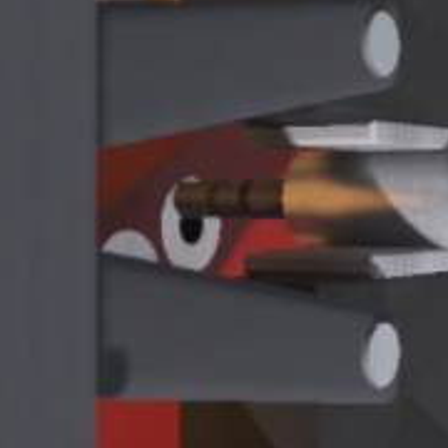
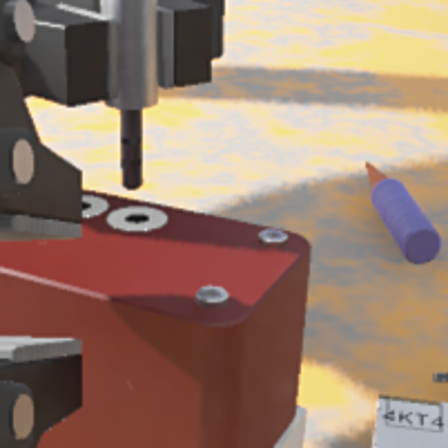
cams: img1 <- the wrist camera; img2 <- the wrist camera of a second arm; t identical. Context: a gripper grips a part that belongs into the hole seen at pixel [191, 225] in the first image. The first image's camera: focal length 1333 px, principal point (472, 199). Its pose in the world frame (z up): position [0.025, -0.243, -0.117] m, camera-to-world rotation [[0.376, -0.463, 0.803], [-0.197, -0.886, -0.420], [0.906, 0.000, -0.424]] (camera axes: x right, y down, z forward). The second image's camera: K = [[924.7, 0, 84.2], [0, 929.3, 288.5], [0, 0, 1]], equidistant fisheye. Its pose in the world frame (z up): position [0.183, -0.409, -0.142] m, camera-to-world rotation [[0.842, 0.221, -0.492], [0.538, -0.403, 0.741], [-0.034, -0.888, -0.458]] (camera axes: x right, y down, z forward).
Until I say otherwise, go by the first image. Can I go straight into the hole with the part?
Not yet. Shift the part 3 mm down in the image and 5 mm away from the camera. Then slide it straight in.

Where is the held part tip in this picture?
(180, 199)

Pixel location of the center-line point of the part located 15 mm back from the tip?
(318, 199)

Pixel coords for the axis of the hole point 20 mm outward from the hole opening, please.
(369, 227)

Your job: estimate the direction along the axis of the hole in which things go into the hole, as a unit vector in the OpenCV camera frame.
[-0.91, 0.00, 0.42]

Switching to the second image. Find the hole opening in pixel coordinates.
(137, 218)

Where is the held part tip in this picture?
(132, 187)

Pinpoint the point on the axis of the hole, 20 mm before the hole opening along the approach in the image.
(135, 92)

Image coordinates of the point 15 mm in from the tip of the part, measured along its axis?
(130, 96)

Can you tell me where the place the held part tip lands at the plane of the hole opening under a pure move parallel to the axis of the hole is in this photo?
(132, 204)

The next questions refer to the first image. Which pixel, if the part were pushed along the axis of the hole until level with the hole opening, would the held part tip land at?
(156, 199)
